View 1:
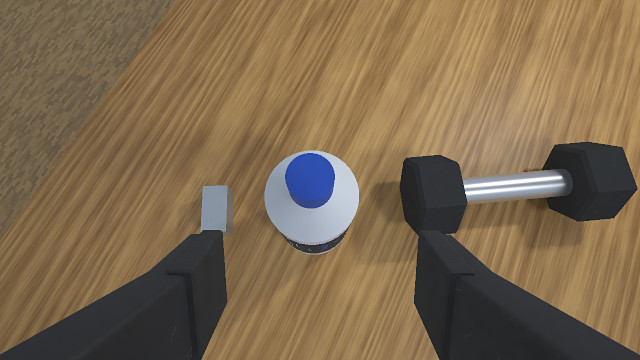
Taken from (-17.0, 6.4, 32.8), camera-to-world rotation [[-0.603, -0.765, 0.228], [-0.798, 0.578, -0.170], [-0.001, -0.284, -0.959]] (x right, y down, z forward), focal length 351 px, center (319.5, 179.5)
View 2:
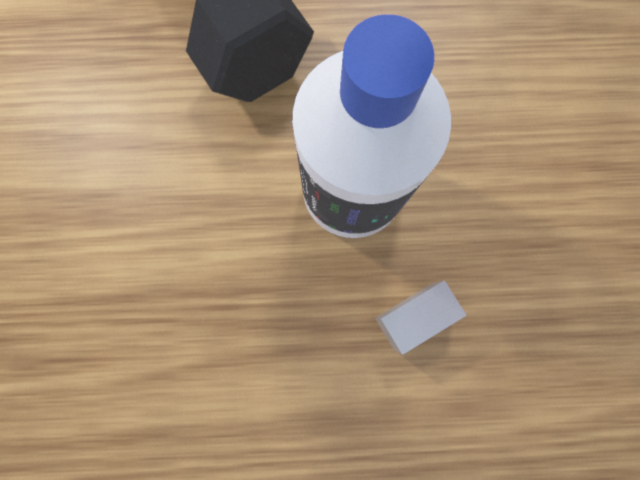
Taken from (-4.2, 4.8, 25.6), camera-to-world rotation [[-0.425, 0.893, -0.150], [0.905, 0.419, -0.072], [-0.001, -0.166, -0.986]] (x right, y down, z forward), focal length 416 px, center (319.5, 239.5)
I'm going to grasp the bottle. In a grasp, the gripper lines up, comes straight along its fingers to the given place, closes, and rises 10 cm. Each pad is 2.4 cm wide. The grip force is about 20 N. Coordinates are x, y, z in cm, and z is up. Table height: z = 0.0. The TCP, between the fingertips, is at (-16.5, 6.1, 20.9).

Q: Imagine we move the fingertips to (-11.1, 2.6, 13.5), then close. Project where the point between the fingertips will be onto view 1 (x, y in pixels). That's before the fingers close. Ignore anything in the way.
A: (312, 158)

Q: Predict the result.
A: It's held firmly, and lifts cleanly.

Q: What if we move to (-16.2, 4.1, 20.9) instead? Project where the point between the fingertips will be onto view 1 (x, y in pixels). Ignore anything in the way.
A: (362, 223)

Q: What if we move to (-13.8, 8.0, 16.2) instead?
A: (253, 250)

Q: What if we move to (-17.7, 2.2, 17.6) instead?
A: (409, 236)

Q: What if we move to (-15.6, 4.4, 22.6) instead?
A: (347, 205)

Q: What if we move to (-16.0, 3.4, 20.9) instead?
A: (373, 207)

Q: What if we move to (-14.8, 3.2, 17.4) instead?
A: (347, 199)

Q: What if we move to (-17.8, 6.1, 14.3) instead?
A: (335, 294)

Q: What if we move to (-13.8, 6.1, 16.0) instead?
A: (286, 225)
